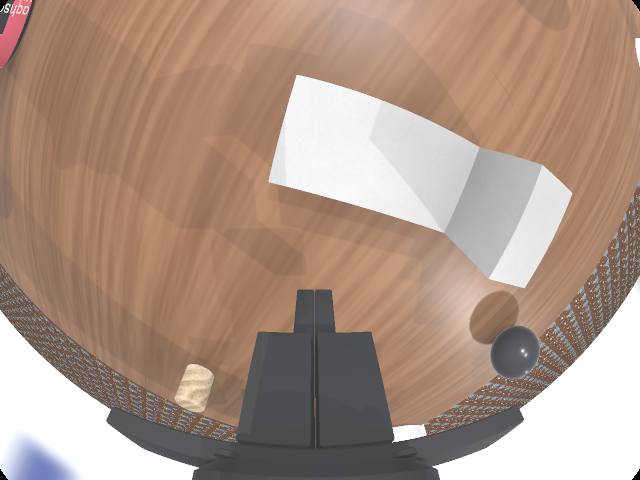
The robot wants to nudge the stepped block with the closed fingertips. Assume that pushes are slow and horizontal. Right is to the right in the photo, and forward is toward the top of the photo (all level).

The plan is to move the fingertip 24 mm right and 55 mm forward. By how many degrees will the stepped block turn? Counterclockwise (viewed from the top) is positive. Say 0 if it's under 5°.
-21

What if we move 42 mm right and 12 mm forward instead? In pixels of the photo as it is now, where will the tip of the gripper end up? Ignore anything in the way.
[409, 270]

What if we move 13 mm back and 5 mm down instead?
[314, 310]

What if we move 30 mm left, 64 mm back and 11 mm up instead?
[265, 387]
